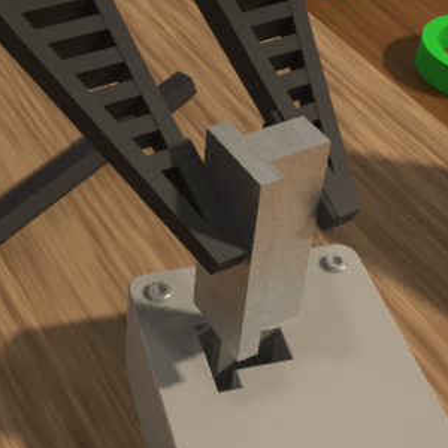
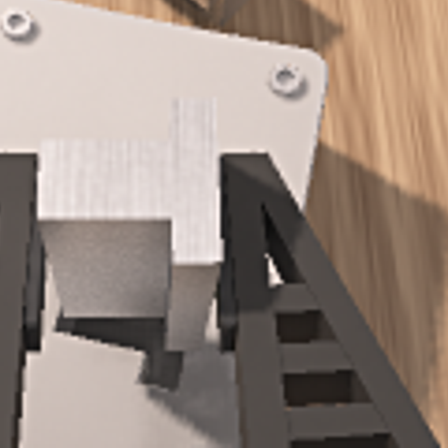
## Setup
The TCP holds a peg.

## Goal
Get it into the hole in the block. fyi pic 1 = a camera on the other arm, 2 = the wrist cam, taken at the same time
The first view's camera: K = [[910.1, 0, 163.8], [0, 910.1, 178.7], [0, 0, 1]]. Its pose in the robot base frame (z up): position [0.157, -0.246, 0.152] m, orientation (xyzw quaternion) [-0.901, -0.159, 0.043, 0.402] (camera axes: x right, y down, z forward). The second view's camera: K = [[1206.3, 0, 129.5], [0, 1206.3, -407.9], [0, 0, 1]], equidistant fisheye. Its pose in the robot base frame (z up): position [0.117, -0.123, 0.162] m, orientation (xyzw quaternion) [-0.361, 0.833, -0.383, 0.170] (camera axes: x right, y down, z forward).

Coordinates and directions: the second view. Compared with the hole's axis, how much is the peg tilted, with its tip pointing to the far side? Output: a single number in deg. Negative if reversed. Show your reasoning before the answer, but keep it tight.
Tip at [132, 288]
30 mm back along its center line: [129, 204]
If it were straight, that would be at [130, 189]
The difference has a component of 14.6 px to the near side
At about 10.77 px/mm, that's 14.6 / 10.77 = 1.4 mm
Its rear end leans asin(1.4 / 30) = 3° that way, so its tip points to the far side
So: 3

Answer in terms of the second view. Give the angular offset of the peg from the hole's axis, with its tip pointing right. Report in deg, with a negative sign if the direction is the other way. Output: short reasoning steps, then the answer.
Tip at [132, 288]
30 mm back along its center line: [129, 204]
If it were straight, that would be at [130, 189]
The difference has a component of 1.9 px left
At about 12.03 px/mm, that's 1.9 / 12.03 = 0.2 mm
Its rear end leans asin(0.2 / 30) = 0° that way
So: 0

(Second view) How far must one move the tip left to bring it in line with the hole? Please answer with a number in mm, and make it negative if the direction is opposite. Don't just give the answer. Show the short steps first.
Tip at [132, 288], hole at [126, 318]
Gap along the axis ≈ 10.2 mm
Pushed straight in, it lands at [132, 312]
Its miss has a component of 6.4 px right
Scale that way ≈ 8.96 px/mm
Offset = 6.4 / 8.96 = 0.7 mm
So: 0.7

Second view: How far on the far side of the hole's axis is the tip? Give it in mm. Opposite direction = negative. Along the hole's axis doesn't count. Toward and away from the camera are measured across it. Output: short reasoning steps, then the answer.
The second view: tip at [132, 288], hole at [126, 318]
The first view: tip at [251, 316], hole at [245, 349]
Let g be the gap along the axis, d the offset away from the second view's camera, and s the offset to the right in the second view
s ≈ 0.7 mm
In the second view it looks 3.3 mm out along the axis: 0.26 g + 0.97 d - 0.01 s = 3.3
In the first view it looks 5.5 mm out along the axis: 0.61 g - 0.59 d - 0.53 s = 5.5
Solving: g = 10.3 mm, d = 0.7 mm
So: 0.7

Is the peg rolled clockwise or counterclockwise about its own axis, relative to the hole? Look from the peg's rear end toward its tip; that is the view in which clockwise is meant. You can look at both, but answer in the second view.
Counterclockwise

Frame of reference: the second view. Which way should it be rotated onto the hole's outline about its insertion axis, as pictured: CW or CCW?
CW
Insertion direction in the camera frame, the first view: [-0.05, 0.74, 0.67]
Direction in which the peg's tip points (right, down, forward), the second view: [0.01, 0.73, 0.68]
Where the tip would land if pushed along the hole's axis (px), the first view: [244, 353]

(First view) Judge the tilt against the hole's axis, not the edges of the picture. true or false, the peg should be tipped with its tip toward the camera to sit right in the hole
false

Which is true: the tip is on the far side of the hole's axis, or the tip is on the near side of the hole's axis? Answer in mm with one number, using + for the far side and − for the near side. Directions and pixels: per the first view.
-1.0

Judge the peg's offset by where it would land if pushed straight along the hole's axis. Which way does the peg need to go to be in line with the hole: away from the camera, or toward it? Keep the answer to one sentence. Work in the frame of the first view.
It needs to go away from the camera.

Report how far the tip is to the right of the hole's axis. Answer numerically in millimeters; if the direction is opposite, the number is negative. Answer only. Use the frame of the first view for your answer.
-0.1

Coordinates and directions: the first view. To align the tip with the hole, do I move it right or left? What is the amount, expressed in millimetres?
Right, 0.1 mm
